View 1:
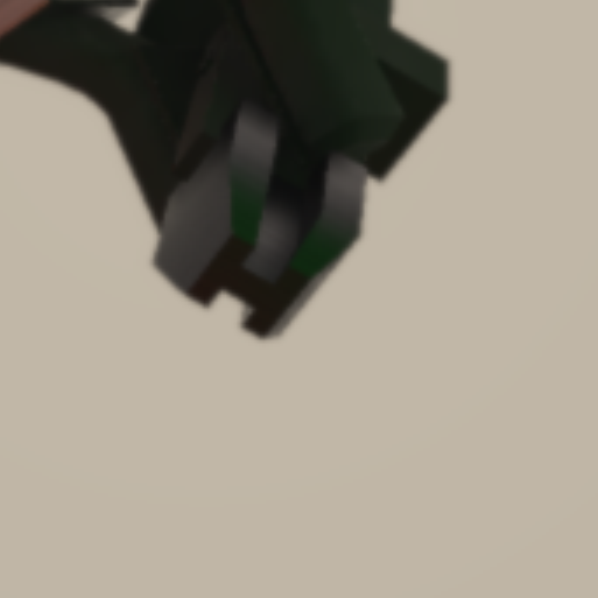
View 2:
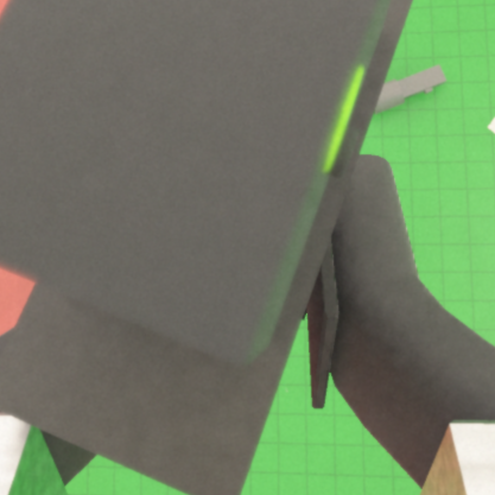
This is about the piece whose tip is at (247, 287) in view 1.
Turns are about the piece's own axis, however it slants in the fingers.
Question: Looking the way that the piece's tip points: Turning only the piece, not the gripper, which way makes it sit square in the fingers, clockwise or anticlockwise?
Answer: anticlockwise

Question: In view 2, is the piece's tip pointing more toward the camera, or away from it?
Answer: away
